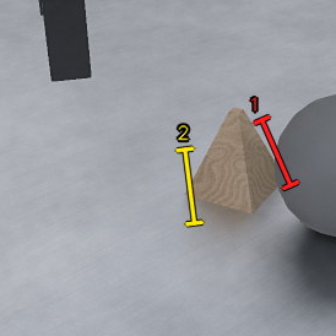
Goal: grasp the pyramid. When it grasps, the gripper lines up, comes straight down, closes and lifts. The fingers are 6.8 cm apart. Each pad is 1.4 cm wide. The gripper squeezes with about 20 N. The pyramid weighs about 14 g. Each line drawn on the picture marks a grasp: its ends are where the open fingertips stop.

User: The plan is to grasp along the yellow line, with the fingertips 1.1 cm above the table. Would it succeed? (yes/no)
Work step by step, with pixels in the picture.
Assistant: Open fingertips: [184, 149] and [194, 223]
Way in: clear.
The fingers overlap it by 0.6 cm from their tips.
They only catch its edge, so the first finger pushes it aside.
Answer: no
